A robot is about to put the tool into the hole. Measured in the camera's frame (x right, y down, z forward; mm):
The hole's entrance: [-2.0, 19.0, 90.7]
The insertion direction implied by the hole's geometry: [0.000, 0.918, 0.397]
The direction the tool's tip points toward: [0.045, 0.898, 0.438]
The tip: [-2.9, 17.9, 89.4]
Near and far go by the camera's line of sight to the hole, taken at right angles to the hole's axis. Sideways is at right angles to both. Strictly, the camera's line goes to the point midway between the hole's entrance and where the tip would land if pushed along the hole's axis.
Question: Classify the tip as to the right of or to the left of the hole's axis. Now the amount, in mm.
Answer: 0.9 mm left

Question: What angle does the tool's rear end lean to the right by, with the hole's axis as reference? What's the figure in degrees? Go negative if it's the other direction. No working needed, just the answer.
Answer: -3

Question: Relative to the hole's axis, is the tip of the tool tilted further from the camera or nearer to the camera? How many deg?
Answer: 3 deg further

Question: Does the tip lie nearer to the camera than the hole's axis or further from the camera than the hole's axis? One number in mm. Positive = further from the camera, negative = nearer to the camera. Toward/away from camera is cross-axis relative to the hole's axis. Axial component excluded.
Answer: -0.8
